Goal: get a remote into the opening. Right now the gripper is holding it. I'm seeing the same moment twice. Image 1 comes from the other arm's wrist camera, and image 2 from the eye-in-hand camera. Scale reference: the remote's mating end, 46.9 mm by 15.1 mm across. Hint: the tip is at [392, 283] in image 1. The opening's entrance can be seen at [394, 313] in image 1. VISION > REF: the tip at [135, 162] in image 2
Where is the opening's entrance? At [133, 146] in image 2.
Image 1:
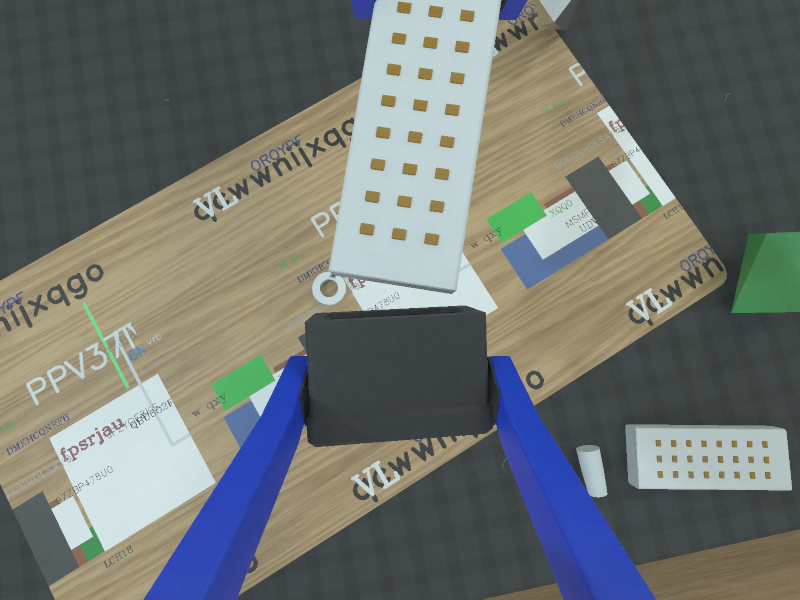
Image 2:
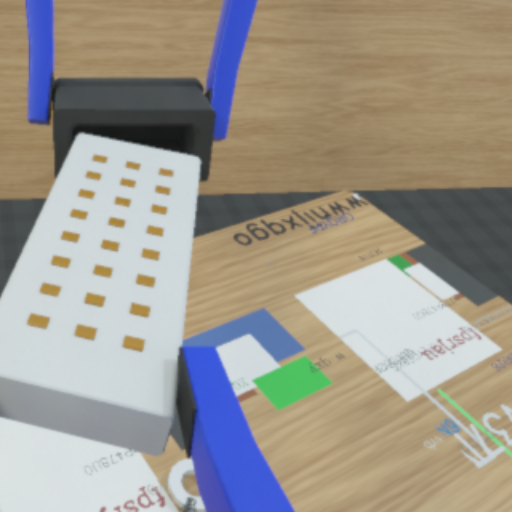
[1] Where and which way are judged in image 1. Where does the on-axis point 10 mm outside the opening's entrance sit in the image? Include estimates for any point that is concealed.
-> [393, 286]
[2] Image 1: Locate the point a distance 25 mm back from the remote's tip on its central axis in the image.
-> [403, 218]
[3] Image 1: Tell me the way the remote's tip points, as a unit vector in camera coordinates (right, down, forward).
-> [-0.16, 0.99, -0.05]
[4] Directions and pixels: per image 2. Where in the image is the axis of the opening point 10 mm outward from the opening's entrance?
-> [135, 156]
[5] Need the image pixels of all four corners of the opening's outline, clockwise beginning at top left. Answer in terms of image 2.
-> [72, 126], [196, 126], [192, 165], [72, 165]
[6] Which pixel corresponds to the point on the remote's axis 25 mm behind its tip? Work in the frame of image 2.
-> [126, 196]
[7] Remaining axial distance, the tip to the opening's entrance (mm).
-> 11.1 mm
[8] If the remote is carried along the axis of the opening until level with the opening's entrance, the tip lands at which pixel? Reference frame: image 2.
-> [133, 151]
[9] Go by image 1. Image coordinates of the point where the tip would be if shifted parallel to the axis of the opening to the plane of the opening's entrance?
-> [393, 312]
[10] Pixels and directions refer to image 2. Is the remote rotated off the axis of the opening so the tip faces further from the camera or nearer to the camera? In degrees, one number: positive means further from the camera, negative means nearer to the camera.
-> -3
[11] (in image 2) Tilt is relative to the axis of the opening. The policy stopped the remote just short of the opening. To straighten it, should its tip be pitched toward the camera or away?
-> Its tip should be pitched away from the camera.
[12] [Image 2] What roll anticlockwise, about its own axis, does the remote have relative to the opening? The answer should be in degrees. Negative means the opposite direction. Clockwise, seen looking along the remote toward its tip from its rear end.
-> -7
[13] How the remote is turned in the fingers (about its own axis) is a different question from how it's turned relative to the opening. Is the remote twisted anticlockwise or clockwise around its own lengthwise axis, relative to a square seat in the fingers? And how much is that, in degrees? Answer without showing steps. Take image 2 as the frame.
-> 7 degrees clockwise
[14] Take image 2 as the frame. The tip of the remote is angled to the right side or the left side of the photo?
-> It is angled to the right side.
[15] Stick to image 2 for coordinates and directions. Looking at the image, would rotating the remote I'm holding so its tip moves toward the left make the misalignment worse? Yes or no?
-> No
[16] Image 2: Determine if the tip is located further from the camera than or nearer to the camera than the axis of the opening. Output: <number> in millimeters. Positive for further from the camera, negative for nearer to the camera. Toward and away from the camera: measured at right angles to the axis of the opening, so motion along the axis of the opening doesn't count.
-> 1.9
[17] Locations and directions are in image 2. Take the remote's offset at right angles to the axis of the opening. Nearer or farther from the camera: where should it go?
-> nearer
